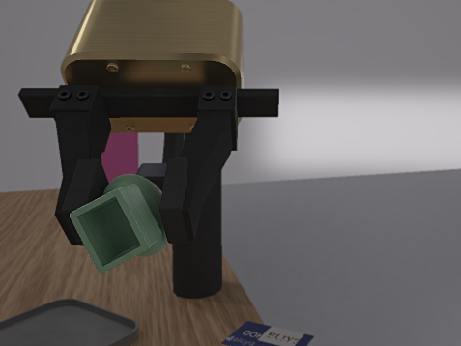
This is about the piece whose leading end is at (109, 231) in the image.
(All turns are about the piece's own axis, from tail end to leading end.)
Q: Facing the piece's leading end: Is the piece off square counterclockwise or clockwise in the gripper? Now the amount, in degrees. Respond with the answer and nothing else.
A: counterclockwise, 27°
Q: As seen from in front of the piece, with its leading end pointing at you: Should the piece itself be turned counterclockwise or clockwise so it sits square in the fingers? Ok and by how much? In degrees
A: clockwise, 27°
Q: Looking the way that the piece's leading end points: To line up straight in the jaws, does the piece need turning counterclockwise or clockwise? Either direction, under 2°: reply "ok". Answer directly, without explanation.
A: counterclockwise
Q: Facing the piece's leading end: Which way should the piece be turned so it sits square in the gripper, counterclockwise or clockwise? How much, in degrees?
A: clockwise, 27°
